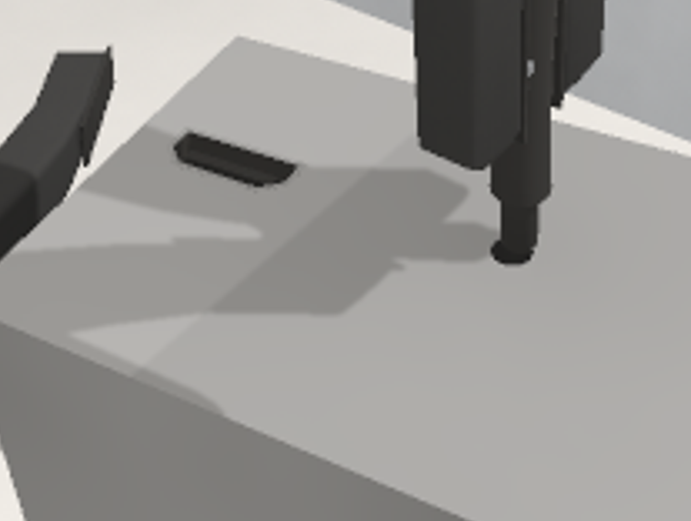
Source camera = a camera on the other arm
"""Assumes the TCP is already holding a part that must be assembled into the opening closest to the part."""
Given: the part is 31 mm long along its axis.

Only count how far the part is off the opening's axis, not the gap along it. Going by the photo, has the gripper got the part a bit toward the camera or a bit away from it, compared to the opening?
A bit away from the camera, 1 mm.
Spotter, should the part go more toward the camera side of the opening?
Yes
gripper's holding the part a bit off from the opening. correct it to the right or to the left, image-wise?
to the left
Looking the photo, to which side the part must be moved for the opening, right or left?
Left
